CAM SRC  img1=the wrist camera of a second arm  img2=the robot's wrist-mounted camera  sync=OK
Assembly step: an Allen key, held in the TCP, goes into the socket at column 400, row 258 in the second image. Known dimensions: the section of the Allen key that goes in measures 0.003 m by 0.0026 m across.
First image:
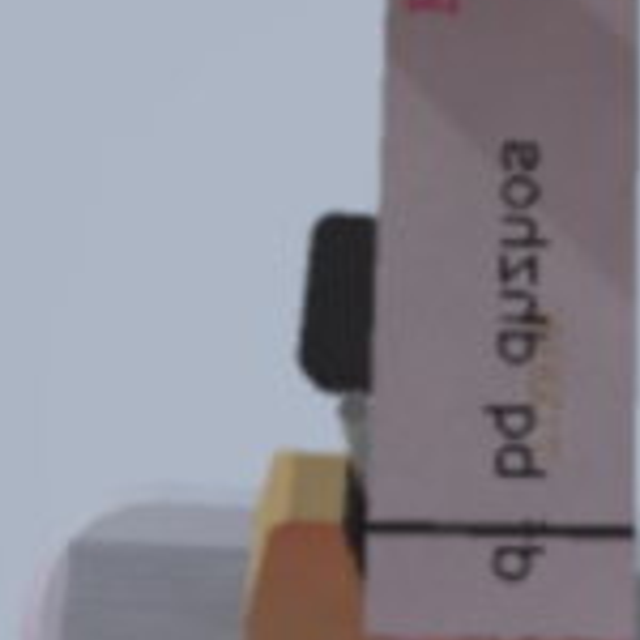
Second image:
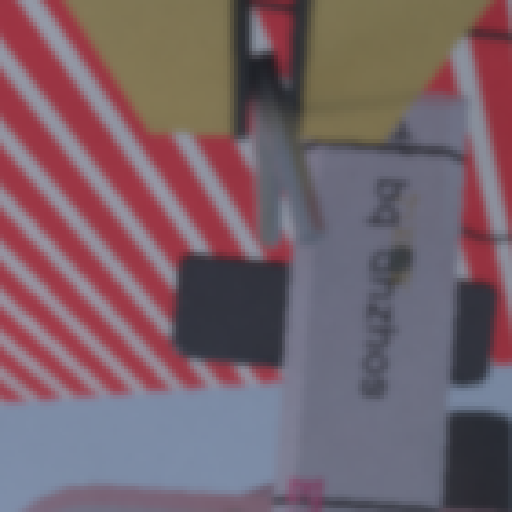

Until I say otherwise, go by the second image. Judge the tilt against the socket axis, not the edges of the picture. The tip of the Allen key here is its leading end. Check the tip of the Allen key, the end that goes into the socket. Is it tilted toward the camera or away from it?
Toward the camera
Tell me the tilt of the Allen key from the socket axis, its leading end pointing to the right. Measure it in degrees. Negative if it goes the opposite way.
+1
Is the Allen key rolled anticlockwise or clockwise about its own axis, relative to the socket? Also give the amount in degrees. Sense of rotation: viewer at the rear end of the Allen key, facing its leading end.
Unclear from this view: probably between 0 deg and 28 deg anticlockwise. A closer look or another angle would help.
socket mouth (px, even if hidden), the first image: [538, 395]
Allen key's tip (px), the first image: [353, 406]
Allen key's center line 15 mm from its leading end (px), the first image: [363, 442]
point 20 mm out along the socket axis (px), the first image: [534, 435]
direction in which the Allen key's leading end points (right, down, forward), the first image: [0.02, -0.21, -0.98]
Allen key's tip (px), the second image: [269, 236]
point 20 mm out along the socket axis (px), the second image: [417, 206]
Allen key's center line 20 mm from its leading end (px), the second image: [268, 174]
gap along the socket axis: 1.4 mm
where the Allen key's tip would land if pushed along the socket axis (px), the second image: [269, 240]
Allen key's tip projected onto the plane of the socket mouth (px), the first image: [352, 403]
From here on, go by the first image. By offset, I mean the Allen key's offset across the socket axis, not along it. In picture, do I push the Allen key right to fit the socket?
Yes
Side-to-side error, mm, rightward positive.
-15.5 mm
